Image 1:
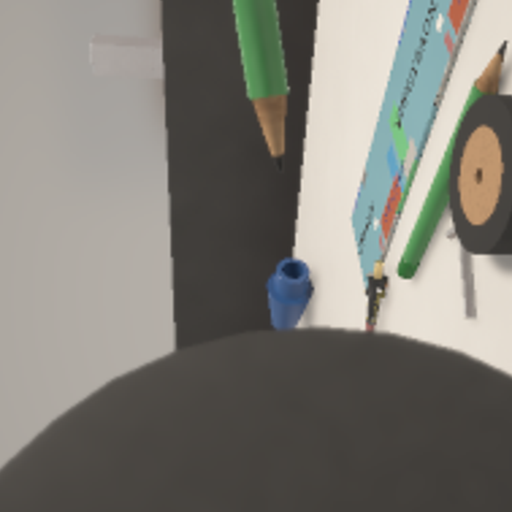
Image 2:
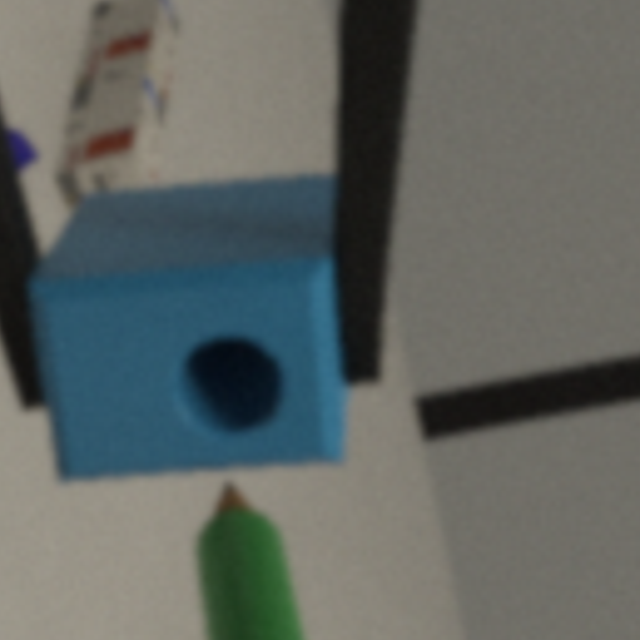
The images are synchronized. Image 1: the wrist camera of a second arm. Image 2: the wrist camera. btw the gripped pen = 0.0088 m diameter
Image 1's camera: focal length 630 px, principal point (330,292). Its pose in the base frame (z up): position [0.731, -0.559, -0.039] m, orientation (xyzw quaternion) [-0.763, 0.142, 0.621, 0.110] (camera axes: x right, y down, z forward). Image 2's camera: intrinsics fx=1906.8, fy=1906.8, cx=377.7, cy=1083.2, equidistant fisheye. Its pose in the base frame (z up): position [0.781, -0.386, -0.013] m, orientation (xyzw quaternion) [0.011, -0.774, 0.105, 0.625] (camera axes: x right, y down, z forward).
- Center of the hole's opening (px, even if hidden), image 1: (299,347)
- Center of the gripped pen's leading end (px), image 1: (280,173)
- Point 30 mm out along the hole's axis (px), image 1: (298,234)
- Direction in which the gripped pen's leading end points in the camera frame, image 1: [0.13, 0.94, 0.33]
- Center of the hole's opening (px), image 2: (228,386)
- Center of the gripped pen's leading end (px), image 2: (228,485)
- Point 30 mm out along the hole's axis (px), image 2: (208,471)
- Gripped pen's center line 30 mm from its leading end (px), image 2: (248,605)
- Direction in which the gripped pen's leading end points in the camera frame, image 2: [-0.13, -0.64, 0.76]
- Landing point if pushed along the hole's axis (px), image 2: (255,353)
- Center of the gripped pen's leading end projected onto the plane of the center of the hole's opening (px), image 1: (283,354)

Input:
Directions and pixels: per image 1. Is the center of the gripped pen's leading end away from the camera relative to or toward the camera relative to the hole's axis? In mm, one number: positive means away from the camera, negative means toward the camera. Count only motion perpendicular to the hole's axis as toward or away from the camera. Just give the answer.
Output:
-4.0

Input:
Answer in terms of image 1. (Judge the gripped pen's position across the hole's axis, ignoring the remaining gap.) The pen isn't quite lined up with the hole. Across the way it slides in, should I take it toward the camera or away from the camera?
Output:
away

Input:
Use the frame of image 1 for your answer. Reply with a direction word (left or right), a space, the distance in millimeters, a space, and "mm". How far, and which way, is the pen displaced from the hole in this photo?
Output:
left 4.1 mm

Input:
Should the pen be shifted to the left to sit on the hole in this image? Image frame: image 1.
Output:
No

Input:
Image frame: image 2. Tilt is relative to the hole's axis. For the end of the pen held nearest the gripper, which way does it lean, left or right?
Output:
right

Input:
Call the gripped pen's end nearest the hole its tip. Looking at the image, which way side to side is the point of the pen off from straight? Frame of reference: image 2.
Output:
Left
